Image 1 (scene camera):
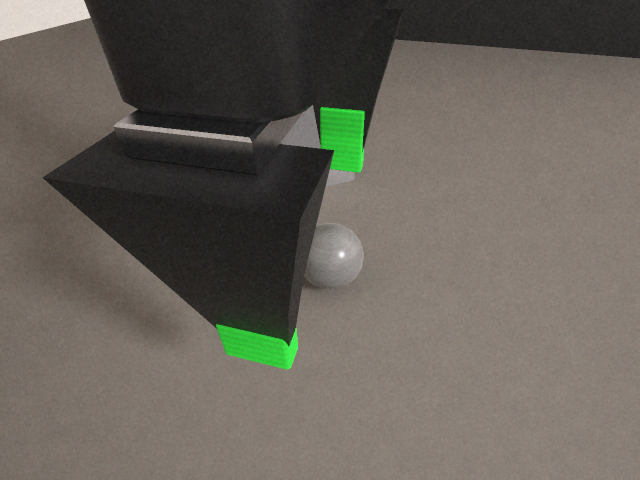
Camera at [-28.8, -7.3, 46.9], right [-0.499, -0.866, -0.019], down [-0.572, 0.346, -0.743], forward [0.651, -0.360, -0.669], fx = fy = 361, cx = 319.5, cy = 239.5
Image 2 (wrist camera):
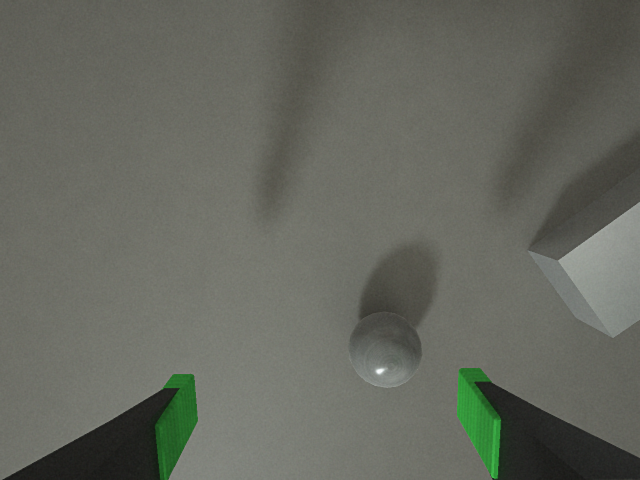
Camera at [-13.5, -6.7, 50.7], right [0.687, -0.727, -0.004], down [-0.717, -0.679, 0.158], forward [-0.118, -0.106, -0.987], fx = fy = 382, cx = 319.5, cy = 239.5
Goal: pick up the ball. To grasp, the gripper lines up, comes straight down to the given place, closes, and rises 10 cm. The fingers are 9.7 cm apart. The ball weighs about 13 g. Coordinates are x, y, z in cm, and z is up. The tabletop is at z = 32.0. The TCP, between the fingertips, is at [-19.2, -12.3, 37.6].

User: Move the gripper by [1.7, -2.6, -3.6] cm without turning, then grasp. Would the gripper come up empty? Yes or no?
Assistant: No
